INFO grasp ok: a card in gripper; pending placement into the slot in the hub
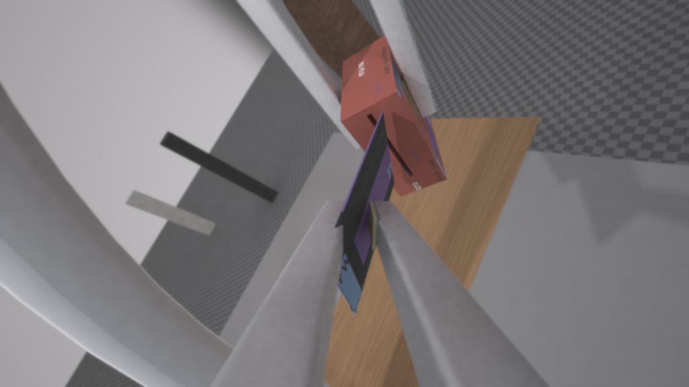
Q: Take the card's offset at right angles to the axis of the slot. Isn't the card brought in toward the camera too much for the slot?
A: Yes
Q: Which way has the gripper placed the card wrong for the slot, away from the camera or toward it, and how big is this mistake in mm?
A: Toward the camera, 2 mm.
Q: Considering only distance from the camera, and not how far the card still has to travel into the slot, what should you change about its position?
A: Move it farther from the camera
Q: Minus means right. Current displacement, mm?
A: 2 mm
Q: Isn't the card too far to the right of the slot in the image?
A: No
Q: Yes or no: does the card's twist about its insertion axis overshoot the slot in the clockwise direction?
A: Yes
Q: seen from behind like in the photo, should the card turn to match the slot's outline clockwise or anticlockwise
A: anticlockwise
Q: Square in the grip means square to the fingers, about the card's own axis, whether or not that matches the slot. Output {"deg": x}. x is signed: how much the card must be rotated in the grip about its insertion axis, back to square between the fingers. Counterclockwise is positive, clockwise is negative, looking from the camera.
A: {"deg": -14}
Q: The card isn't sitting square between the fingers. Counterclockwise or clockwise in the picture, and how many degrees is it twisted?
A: Counterclockwise, 14°
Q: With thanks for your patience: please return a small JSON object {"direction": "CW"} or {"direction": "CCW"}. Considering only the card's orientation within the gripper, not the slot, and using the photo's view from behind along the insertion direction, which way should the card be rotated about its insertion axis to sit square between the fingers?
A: {"direction": "CW"}
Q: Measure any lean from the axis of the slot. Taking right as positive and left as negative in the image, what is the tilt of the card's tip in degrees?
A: 17°
